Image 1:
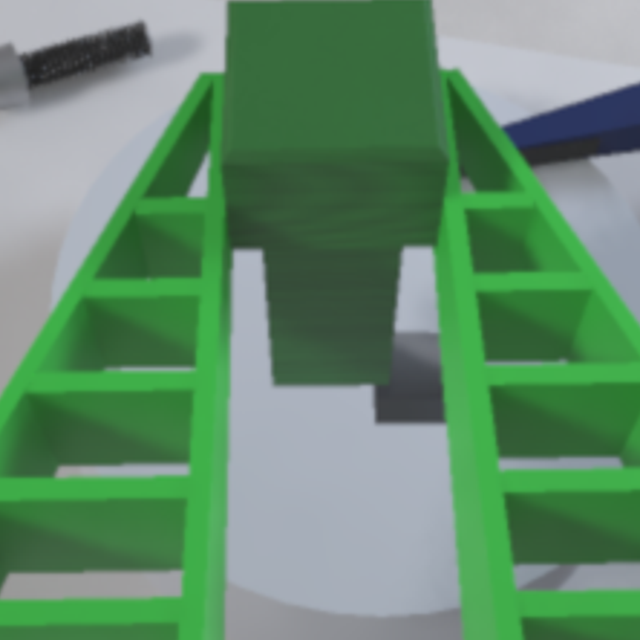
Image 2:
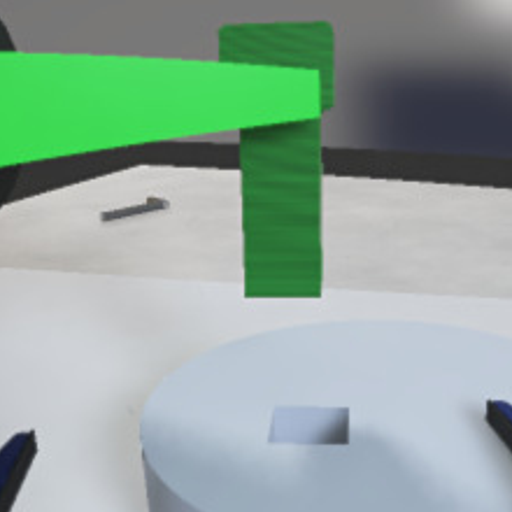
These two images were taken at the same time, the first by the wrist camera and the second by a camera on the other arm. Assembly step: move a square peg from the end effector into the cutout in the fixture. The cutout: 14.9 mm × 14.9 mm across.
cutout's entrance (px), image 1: (422, 377)
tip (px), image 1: (329, 334)
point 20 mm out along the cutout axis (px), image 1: (442, 309)
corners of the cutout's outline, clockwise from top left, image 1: (370, 331), (467, 332), (477, 425), (374, 423)
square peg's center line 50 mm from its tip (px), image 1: (332, 79)
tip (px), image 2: (285, 287)
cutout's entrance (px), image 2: (309, 424)
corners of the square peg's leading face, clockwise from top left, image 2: (253, 278), (323, 278), (321, 297), (244, 297)
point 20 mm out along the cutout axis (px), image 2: (308, 328)
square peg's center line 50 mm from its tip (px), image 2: (279, 34)
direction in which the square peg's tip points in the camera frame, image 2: [0.03, 0.98, 0.21]
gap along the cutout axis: 22 mm
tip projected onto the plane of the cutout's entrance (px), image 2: (287, 388)
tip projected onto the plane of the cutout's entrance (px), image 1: (318, 409)
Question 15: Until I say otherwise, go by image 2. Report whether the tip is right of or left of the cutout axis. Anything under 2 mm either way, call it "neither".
left
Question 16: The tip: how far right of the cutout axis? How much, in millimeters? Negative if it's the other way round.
-4
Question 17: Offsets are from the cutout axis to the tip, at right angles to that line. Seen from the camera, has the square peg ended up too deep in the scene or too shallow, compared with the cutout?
Too deep
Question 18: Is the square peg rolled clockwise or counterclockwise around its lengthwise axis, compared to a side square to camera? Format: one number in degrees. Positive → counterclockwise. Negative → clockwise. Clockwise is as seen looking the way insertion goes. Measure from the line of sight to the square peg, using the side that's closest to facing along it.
-5
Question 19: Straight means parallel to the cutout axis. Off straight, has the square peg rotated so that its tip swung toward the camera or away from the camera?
Toward the camera
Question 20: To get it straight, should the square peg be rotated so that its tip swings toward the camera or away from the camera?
Away from the camera
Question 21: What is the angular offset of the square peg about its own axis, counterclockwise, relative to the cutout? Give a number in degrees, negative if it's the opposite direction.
0
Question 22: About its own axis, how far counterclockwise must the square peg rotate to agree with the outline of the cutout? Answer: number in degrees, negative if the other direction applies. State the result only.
0
